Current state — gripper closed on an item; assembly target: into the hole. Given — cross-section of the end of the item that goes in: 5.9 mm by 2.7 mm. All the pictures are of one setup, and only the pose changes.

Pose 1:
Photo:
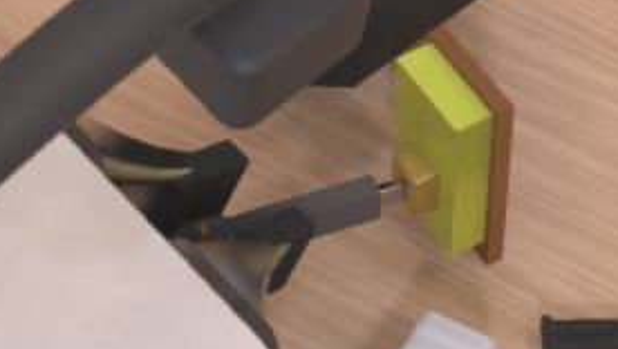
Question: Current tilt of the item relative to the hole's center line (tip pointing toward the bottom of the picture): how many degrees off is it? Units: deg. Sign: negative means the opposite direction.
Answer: 8
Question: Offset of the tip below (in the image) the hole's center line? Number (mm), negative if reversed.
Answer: 0
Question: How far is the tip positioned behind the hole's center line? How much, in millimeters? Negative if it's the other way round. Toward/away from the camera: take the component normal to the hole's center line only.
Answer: 0
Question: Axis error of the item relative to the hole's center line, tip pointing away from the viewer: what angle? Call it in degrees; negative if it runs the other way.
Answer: -7

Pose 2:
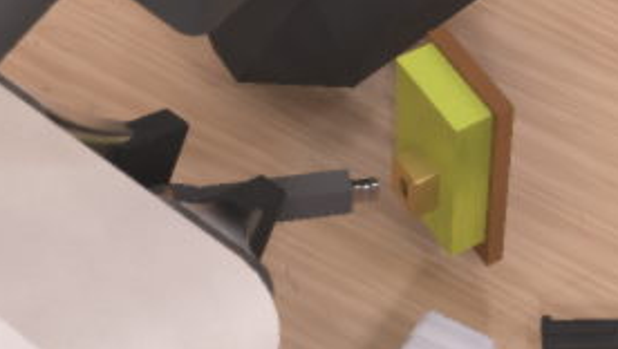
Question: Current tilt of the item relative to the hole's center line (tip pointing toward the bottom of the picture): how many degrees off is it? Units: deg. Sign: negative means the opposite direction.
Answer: 18
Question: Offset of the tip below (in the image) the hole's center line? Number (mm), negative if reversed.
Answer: -2
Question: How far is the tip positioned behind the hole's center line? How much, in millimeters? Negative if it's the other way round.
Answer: -4
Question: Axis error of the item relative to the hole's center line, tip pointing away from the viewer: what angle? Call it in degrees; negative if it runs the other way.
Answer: -12
